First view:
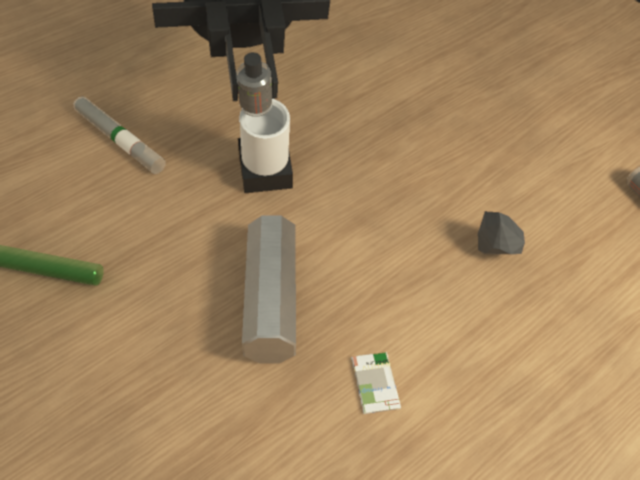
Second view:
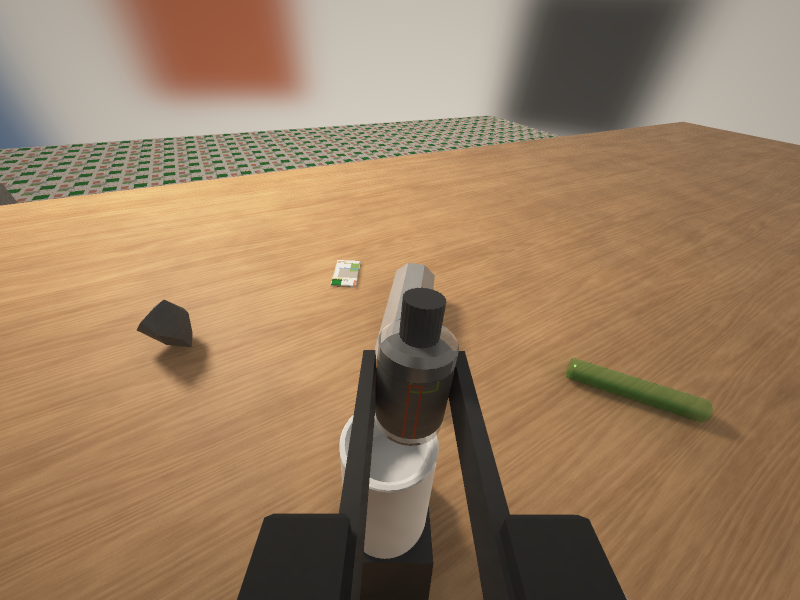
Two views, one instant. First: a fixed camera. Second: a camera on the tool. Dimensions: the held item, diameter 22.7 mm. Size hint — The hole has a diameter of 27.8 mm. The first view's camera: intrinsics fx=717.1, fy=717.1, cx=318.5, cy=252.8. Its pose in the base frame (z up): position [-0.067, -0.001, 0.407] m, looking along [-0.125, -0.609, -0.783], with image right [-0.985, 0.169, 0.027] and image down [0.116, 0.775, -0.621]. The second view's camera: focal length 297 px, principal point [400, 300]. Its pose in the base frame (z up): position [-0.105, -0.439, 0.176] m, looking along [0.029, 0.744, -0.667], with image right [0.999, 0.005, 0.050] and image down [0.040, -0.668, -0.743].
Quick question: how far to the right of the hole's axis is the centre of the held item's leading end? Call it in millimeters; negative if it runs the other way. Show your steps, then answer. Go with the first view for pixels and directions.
Leading end at [256, 105], hole at [264, 117]
Gap along the axis ≈ 13.1 mm
Pushed straight in, it lands at [256, 116]
Its miss has a component of 8.3 px to the left
Scale that way ≈ 1.41 px/mm
Offset = 8.3 / 1.41 = 5.9 mm
Answer: -5.9

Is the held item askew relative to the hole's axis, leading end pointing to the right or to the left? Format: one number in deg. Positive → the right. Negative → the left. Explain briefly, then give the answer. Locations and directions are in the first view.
Leading end at [256, 105]
30 mm back along its center line: [253, 76]
If it were straight, that would be at [255, 76]
The difference has a component of 1.3 px to the left
At about 1.53 px/mm, that's 1.3 / 1.53 = 0.8 mm
Its tail end leans asin(0.8 / 30) = 2° that way, so its leading end points to the right
Answer: +2

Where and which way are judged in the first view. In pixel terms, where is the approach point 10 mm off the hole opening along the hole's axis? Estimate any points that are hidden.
[264, 108]

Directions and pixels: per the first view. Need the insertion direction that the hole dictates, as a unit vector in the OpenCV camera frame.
[-0.06, 0.45, 0.89]

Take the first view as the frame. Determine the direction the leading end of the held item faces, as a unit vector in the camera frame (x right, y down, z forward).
[-0.03, 0.44, 0.90]

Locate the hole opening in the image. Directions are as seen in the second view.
[389, 439]

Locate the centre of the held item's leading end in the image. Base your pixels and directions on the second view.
[407, 418]

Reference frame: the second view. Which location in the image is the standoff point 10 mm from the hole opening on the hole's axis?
[390, 421]

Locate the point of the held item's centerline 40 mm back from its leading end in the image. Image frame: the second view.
[421, 319]

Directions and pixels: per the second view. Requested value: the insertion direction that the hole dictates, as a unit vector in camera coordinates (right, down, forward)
[-0.05, 0.87, 0.50]

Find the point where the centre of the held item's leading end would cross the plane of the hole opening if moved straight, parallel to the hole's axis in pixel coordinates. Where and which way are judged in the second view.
[405, 442]
